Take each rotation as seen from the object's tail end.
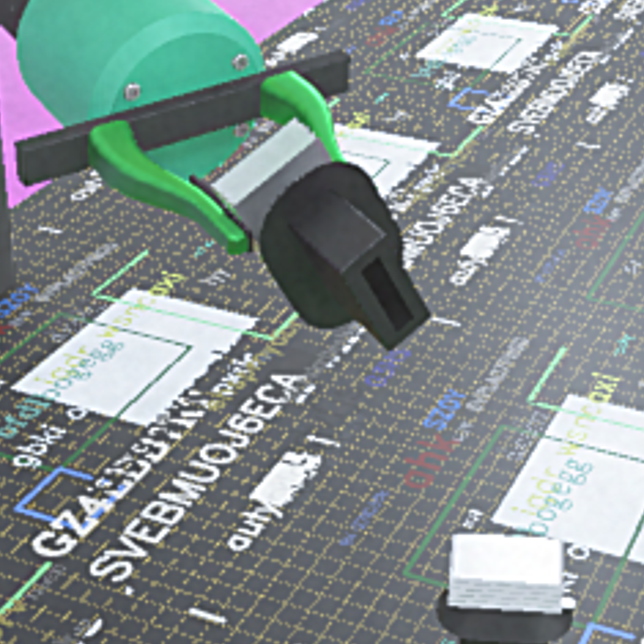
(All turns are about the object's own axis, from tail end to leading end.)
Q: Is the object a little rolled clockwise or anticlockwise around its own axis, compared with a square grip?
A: Clockwise

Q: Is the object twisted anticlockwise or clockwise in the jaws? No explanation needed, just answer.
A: Clockwise
